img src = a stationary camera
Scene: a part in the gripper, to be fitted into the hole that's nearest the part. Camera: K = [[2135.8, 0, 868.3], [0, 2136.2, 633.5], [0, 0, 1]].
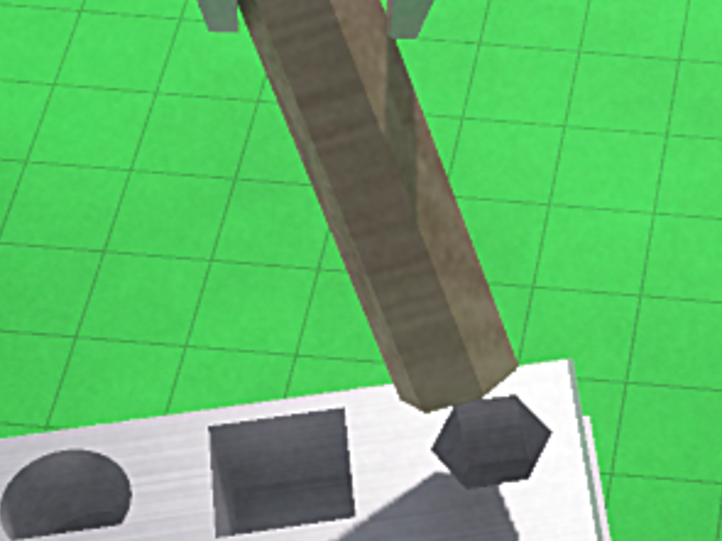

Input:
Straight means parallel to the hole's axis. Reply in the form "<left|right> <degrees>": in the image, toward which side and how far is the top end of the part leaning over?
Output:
left 9.1
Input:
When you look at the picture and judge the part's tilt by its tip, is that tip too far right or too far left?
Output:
The tip is too far right.
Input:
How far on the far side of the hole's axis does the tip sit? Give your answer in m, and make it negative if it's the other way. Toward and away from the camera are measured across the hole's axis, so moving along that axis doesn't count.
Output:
-0.001
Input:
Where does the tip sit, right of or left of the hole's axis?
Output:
Left
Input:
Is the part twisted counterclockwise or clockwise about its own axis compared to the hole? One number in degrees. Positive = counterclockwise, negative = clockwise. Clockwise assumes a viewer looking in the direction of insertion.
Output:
-4.2
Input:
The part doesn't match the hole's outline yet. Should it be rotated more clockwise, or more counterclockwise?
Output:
It should be rotated more counterclockwise.
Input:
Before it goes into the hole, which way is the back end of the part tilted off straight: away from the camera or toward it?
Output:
The back end is tilted 33.9° away from the camera.
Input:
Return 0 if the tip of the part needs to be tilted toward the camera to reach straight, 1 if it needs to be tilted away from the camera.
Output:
1
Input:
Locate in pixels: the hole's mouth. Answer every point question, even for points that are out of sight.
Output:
[491, 440]
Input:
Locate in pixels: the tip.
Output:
[460, 386]
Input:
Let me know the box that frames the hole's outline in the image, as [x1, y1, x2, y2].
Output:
[432, 394, 550, 488]
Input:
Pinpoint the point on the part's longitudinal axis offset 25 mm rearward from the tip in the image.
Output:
[414, 270]
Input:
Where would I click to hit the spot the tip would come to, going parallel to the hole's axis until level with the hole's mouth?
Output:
[473, 447]
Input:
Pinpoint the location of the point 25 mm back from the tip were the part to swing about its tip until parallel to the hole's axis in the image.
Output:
[443, 307]
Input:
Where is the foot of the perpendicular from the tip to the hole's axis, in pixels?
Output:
[479, 379]
